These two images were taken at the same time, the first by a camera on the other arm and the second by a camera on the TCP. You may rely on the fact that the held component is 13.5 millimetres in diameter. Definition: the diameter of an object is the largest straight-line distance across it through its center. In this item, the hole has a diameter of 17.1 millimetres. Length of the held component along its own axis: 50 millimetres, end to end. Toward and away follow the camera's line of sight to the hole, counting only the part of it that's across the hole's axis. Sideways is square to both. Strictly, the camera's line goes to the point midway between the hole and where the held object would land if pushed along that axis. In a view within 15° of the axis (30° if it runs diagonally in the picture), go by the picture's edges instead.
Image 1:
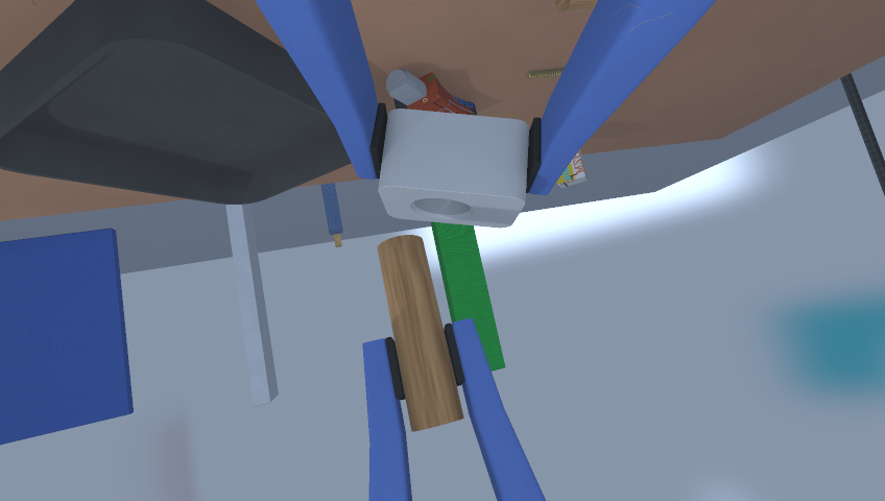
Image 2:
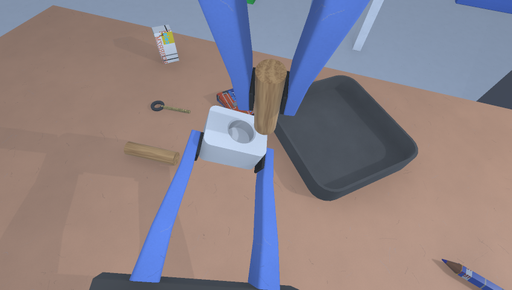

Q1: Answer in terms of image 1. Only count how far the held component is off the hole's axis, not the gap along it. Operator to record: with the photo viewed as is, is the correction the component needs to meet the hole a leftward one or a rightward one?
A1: Rightward

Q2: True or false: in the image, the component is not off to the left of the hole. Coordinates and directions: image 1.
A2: False

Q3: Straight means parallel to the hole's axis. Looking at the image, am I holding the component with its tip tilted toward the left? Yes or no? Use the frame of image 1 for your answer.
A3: Yes

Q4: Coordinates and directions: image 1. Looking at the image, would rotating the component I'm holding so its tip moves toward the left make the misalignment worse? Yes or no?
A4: Yes

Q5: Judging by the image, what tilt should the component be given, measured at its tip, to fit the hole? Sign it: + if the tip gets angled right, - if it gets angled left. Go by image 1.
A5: 17.6°

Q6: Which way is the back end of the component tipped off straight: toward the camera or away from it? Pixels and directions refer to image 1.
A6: The back end is tipped toward the camera.
